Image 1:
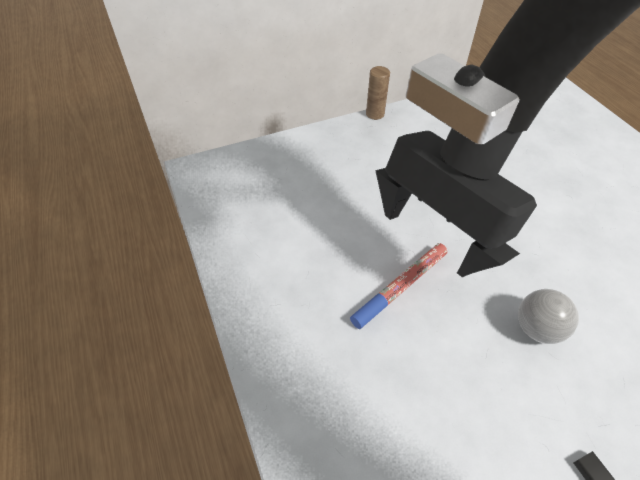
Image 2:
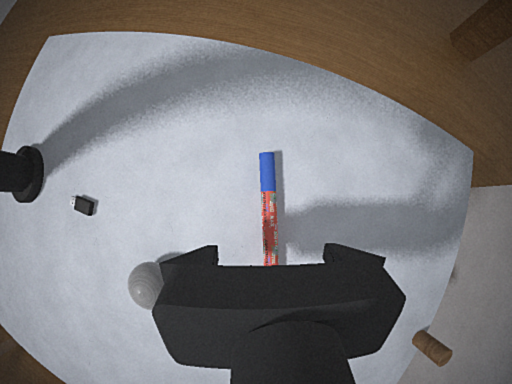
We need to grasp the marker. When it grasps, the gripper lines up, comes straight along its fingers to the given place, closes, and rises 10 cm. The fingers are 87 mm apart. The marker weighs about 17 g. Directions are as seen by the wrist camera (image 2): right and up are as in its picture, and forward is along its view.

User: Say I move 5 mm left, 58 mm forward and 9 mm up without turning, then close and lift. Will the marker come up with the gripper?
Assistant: Yes

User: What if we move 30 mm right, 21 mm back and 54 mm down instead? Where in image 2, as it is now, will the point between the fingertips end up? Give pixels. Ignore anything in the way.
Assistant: (309, 321)

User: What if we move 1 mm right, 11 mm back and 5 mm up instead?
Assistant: (273, 249)

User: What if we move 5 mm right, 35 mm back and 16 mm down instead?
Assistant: (281, 287)

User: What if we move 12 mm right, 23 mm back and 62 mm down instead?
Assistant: (287, 332)

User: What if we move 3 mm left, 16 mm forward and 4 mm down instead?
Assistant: (266, 252)
